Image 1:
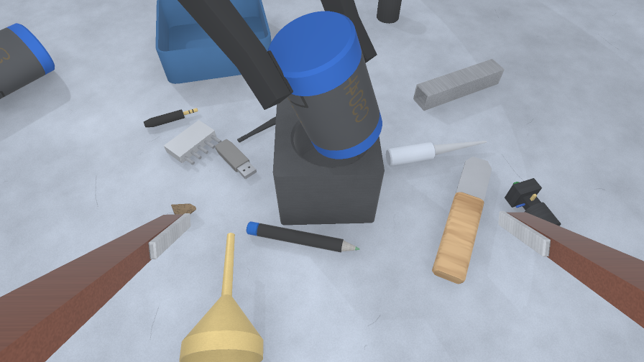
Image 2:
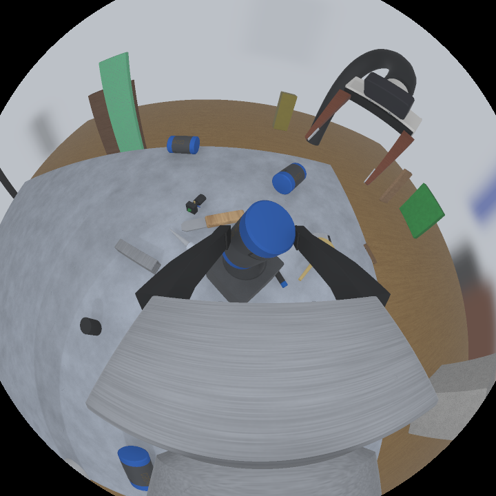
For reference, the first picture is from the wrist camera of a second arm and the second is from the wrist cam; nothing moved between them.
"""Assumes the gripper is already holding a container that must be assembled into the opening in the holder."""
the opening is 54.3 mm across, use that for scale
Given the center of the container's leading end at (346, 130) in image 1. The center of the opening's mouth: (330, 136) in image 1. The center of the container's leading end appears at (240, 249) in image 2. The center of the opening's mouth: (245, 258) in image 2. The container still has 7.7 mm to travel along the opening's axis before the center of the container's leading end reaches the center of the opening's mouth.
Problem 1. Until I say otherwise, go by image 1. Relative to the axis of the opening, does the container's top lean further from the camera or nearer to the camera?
nearer
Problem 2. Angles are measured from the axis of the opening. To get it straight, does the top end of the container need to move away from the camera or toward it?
Away
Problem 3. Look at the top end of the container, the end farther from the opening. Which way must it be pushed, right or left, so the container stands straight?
Right
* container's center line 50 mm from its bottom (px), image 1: (325, 80)
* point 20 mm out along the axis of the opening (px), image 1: (331, 116)
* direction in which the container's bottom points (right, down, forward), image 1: [0.30, 0.51, 0.80]
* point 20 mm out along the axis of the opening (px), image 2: (247, 251)
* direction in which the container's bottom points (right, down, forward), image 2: [-0.39, 0.27, 0.88]
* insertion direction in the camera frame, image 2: [-0.14, 0.47, 0.87]
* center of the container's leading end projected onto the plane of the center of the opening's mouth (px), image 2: (240, 252)
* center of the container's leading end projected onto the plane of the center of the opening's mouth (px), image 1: (346, 137)
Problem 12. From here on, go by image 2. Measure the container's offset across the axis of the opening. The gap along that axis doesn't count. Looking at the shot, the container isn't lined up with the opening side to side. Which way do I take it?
Right
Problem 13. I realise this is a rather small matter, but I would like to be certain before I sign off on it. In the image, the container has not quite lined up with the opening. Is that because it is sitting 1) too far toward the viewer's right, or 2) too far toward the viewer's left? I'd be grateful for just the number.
2
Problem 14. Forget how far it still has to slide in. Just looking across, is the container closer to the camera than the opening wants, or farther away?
farther away
